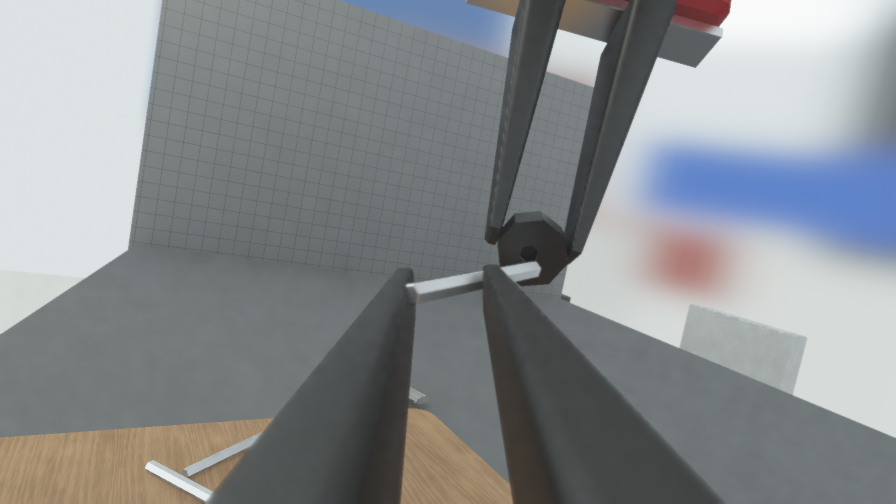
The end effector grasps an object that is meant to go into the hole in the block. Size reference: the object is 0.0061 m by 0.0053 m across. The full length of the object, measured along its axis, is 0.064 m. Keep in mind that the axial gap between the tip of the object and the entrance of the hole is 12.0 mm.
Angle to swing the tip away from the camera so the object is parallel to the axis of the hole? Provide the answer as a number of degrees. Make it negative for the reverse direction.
-18

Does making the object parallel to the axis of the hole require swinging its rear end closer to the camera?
no

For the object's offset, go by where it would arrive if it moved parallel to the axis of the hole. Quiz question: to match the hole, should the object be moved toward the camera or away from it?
Toward it

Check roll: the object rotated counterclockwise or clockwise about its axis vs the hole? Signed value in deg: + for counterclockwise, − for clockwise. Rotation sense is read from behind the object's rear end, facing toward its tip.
1

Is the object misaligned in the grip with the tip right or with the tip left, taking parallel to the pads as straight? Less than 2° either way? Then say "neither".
right
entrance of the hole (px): (529, 254)
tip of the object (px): (534, 269)
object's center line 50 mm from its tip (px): (444, 287)
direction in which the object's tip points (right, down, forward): [0.63, -0.07, 0.77]
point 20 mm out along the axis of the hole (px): (532, 272)
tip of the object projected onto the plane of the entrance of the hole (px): (532, 259)
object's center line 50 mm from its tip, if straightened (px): (545, 332)
